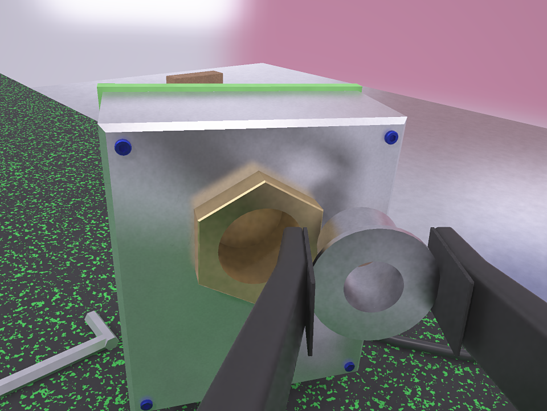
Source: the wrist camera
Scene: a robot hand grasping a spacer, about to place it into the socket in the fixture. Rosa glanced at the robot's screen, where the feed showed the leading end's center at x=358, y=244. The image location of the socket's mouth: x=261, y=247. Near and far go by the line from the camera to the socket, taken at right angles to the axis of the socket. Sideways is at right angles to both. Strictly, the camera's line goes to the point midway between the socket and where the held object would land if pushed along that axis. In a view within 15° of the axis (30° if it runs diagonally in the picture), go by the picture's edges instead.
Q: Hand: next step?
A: Swing the spacer's rear end 12° right and 12° farther from the camera, pivoting on its leading end. Shift the spacer 23.7 mm left and 14.7 mm closer to the camera. Then push it straight in.
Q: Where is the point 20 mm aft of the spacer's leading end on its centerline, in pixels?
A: x=371, y=282
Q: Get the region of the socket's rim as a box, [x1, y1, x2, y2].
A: [218, 208, 302, 283]
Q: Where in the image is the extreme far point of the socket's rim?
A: x=282, y=274
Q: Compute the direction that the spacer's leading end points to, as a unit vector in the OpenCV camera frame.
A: [0.00, -0.40, 0.92]
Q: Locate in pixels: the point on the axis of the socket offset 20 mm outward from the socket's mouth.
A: x=282, y=289
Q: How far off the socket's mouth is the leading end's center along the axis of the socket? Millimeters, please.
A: 5.3 mm
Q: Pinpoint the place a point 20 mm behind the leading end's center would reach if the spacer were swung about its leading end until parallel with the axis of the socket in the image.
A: x=392, y=285
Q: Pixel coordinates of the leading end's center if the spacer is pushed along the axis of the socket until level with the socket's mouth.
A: x=350, y=235
